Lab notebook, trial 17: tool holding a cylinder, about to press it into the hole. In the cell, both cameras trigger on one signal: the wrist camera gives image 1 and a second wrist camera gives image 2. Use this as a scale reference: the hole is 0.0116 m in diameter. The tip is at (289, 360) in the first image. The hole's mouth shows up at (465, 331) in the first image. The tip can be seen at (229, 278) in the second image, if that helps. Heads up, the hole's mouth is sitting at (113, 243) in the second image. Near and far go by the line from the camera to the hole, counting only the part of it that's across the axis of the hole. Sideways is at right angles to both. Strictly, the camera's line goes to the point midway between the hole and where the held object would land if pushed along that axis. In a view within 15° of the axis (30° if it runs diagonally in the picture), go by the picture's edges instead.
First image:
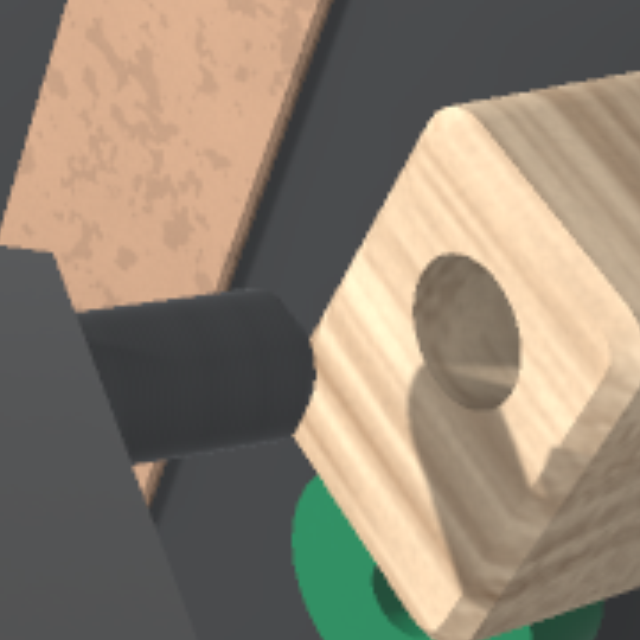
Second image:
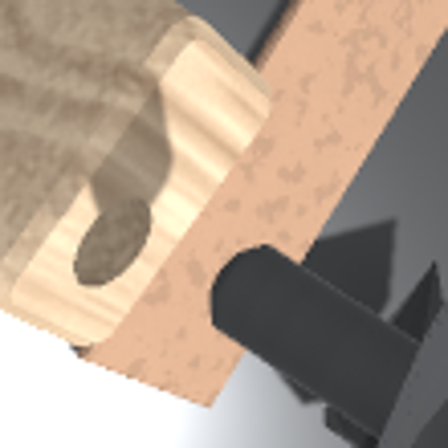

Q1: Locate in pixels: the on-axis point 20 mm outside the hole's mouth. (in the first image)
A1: (252, 385)

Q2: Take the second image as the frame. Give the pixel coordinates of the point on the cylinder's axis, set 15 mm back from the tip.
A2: (338, 350)

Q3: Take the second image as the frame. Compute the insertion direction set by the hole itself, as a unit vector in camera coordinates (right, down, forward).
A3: [-0.76, -0.54, 0.36]

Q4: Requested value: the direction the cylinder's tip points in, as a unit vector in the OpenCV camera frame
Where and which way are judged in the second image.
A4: [-0.81, -0.53, 0.25]

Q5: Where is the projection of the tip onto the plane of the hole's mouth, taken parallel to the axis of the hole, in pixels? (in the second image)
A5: (152, 221)

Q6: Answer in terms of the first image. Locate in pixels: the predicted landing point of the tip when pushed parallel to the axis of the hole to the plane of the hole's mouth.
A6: (414, 329)

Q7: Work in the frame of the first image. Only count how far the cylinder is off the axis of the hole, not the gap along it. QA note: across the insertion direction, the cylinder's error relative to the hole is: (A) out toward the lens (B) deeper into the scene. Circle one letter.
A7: B

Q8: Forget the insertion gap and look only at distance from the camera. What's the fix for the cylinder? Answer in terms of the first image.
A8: Move it toward the camera.

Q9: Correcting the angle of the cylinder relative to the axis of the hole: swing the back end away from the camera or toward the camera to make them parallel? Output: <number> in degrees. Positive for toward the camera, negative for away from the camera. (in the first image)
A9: 6

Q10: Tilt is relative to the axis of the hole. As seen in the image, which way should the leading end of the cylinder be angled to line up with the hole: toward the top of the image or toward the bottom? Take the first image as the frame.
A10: top

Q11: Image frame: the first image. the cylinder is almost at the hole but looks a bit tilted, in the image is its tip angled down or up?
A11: its tip is angled down.
